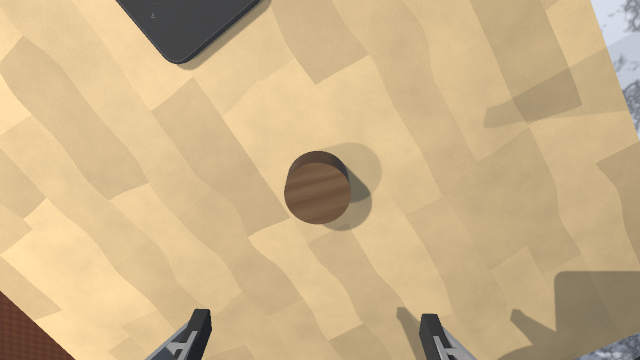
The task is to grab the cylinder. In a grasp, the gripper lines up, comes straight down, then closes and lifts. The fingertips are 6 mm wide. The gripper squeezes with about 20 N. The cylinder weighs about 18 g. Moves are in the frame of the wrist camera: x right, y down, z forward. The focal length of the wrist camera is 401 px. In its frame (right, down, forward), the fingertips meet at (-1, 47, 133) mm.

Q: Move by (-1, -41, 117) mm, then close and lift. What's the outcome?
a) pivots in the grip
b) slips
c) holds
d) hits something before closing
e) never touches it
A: c
